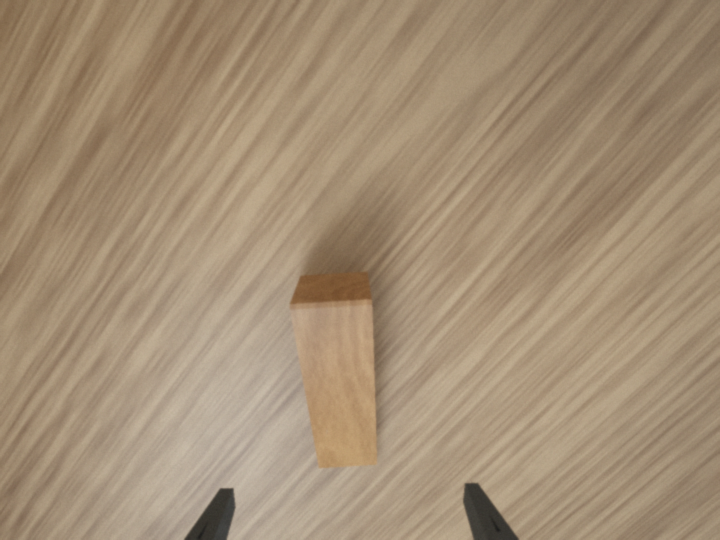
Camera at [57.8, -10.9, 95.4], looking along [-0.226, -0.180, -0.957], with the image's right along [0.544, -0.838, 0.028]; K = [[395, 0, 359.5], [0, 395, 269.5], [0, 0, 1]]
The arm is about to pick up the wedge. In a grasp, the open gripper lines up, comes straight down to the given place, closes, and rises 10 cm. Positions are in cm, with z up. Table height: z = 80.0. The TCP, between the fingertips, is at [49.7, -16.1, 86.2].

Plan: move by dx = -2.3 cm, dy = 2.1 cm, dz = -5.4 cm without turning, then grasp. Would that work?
No.

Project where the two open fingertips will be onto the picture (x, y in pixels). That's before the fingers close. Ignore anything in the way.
[199, 408] and [357, 405]

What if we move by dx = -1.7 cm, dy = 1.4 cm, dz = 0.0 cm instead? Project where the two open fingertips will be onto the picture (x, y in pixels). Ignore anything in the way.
[164, 517] and [391, 511]

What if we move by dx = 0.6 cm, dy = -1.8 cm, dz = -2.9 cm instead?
[307, 439] and [489, 435]
